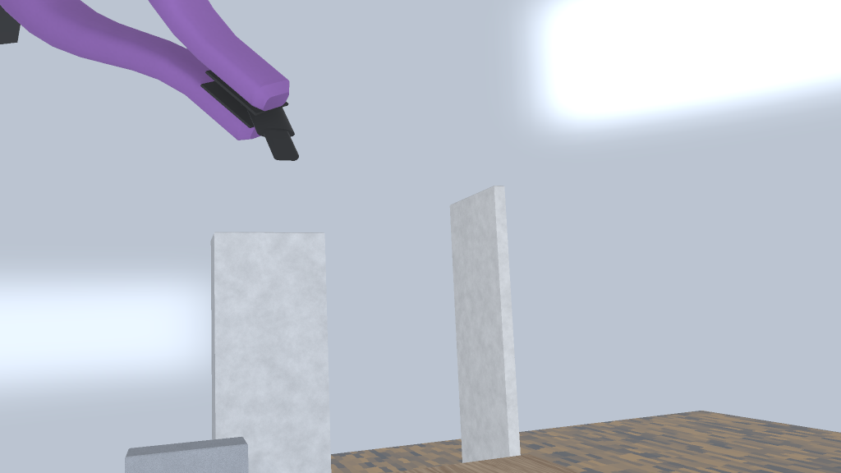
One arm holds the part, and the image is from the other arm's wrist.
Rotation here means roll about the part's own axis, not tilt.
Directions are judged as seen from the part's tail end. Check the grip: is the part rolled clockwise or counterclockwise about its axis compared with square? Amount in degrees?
6.9° clockwise
